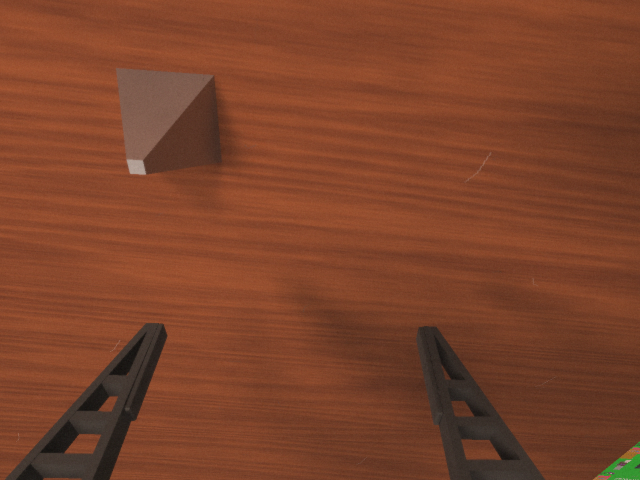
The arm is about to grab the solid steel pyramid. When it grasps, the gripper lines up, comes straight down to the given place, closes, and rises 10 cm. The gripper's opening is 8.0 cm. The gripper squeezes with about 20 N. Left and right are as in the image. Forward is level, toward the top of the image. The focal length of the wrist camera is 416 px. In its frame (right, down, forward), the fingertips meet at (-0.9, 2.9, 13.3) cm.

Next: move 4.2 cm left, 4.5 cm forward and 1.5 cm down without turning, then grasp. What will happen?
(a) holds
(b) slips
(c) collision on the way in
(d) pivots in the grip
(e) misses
e
